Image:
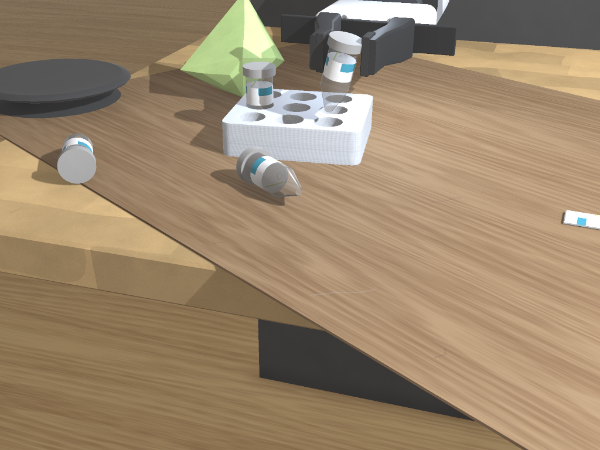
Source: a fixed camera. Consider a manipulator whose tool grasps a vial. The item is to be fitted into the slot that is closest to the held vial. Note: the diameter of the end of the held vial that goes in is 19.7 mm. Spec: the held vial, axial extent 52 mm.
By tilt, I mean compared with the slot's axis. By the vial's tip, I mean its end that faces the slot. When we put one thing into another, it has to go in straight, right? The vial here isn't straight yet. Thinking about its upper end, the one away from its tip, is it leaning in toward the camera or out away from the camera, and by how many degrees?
In toward the camera, 6 degrees.
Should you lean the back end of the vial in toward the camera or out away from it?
away
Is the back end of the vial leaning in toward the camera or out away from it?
toward
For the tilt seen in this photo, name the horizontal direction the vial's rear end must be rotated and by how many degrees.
Left, 12°
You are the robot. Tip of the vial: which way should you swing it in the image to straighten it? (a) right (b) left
a
